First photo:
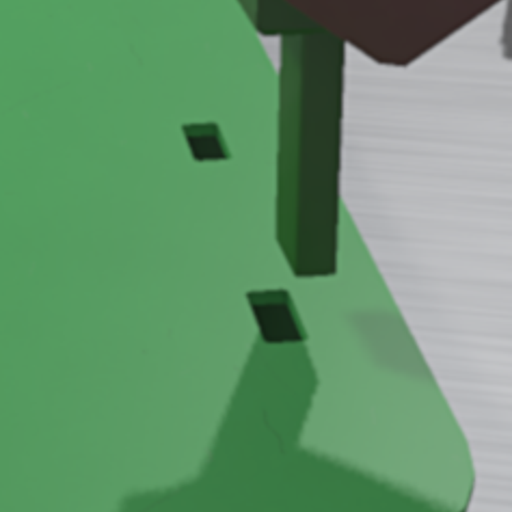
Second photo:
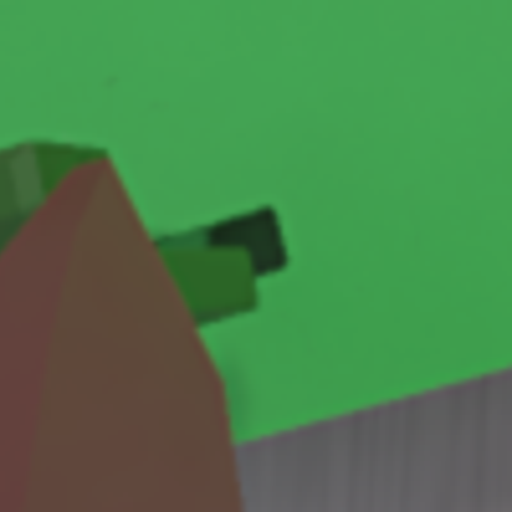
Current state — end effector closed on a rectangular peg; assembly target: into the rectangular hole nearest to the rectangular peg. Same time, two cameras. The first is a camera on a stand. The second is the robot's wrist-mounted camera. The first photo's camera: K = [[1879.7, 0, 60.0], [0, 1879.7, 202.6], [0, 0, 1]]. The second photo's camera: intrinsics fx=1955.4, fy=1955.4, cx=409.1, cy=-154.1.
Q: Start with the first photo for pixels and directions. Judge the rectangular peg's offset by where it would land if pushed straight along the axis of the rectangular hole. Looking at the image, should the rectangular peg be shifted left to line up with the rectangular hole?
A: Yes
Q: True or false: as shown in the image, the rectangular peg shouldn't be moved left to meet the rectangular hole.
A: False
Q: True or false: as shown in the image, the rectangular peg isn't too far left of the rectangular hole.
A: True
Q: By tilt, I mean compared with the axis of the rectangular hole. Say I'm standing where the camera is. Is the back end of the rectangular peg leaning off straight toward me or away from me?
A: Away
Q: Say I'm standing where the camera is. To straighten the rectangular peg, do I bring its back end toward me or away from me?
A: Toward
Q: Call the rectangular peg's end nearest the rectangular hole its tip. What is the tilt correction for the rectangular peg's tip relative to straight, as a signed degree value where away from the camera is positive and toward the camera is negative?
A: +4°
